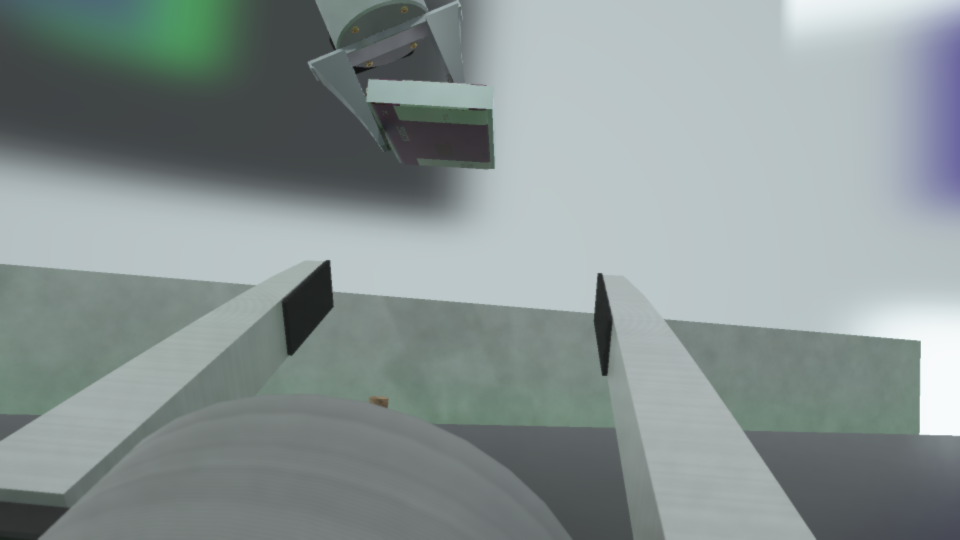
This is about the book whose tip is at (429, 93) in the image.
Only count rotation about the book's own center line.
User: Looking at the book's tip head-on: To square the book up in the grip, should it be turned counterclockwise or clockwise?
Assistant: counterclockwise
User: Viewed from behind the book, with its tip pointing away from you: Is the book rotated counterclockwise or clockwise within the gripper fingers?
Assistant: counterclockwise
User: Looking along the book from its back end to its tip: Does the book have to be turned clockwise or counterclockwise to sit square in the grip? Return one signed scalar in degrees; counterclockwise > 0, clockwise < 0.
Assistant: -28
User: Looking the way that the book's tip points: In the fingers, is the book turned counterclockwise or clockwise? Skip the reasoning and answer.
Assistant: counterclockwise
